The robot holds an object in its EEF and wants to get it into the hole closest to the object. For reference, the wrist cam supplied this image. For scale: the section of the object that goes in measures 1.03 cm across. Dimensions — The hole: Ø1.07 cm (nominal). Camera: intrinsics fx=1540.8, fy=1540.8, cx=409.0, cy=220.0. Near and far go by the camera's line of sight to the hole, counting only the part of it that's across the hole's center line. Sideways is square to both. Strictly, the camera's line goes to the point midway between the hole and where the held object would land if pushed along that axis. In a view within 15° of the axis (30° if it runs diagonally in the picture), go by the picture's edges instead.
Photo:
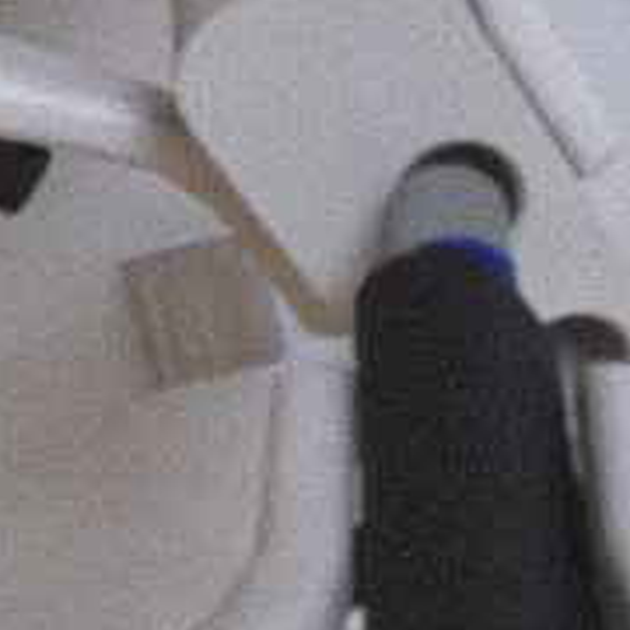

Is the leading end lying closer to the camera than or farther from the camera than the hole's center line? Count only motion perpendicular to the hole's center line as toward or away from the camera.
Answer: closer

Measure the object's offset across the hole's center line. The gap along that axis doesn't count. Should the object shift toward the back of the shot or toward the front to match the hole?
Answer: Toward the back

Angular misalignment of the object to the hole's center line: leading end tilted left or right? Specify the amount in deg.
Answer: right, 11°

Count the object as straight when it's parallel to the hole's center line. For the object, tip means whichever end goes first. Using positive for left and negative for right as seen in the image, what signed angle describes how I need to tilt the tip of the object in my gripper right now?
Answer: 11°

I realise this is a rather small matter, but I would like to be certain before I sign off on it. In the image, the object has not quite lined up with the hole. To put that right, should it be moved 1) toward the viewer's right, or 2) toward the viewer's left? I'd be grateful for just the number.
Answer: 1

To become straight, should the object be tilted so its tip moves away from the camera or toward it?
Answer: It should be tilted so its tip moves away from the camera.

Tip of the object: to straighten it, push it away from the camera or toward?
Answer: Away

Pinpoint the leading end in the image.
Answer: (444, 211)

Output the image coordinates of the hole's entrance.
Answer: (458, 205)

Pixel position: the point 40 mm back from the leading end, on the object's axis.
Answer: (486, 614)

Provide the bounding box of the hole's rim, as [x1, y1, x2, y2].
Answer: [396, 145, 520, 263]

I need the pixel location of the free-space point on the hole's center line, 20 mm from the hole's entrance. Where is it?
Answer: (508, 313)

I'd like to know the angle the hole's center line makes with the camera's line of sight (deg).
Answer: 26°

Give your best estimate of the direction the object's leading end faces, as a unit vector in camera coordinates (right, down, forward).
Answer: [-0.05, -0.64, 0.77]

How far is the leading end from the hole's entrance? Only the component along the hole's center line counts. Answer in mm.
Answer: 1.8 mm

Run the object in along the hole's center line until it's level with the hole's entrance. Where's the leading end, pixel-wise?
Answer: (440, 203)

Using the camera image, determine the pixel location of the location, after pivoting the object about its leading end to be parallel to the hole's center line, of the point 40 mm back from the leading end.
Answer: (559, 479)
